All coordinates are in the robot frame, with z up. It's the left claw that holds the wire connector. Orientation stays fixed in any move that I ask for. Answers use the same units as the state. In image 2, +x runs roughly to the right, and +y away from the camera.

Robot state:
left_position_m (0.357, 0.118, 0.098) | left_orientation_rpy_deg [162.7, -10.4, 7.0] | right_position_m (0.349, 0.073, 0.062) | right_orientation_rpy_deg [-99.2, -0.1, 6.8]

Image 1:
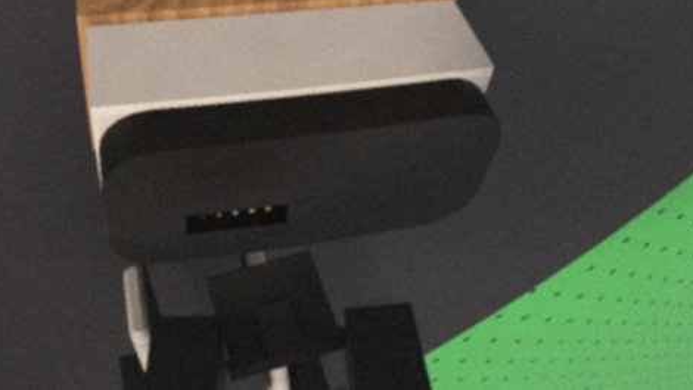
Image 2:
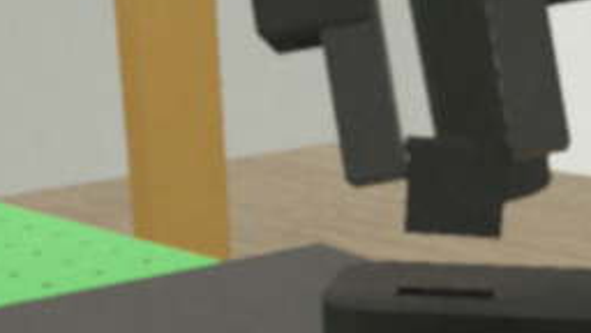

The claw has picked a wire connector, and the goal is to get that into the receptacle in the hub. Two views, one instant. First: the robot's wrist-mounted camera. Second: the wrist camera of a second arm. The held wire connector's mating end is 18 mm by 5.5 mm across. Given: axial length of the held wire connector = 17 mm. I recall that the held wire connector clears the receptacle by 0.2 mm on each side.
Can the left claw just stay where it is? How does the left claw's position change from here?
(0.000, 0.000, 0.000)
